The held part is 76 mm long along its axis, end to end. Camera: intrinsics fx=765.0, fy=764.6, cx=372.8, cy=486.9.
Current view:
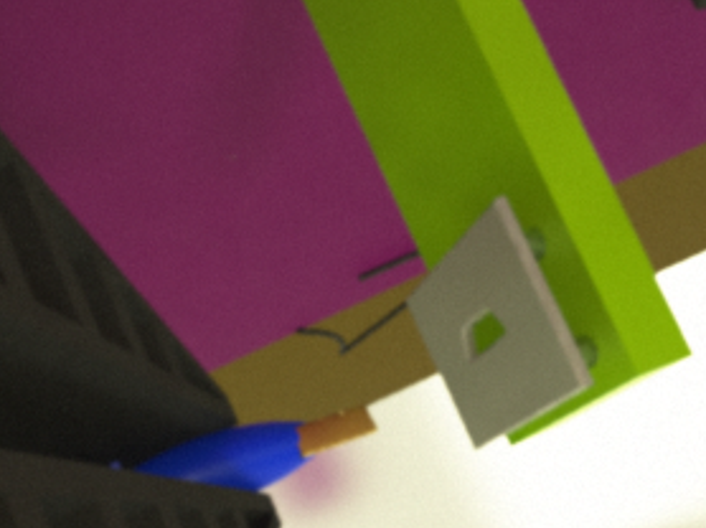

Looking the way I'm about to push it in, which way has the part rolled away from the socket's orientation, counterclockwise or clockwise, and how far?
Clockwise, 13°.
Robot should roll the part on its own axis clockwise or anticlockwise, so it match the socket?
anticlockwise
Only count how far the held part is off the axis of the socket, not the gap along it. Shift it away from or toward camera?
Away
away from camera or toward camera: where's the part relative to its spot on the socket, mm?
toward camera, 1.3 mm
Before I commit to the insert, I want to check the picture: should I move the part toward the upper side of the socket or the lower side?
Move it toward the upper side in the picture.
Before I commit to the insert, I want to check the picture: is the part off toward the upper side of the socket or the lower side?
It's off toward the lower side in the picture.
